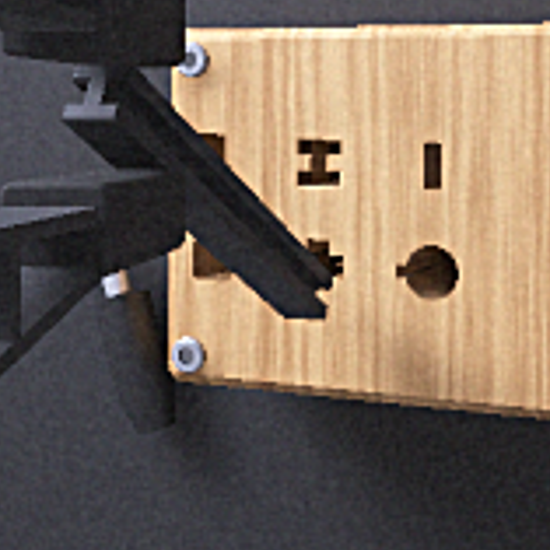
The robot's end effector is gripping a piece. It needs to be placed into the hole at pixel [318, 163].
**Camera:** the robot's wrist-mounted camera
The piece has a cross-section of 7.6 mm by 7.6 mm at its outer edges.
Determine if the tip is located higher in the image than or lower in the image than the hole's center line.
lower
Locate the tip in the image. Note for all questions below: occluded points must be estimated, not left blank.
x=309, y=298
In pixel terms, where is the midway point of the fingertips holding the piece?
x=141, y=119
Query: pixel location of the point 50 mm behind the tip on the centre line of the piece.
x=181, y=173
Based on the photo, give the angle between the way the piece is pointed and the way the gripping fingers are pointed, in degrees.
29 deg
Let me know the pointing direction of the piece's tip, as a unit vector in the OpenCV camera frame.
[0.35, 0.45, 0.82]
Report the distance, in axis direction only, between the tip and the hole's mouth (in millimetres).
8 mm
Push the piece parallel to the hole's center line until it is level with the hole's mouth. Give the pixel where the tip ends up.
x=326, y=292
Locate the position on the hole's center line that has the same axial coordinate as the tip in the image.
x=301, y=165
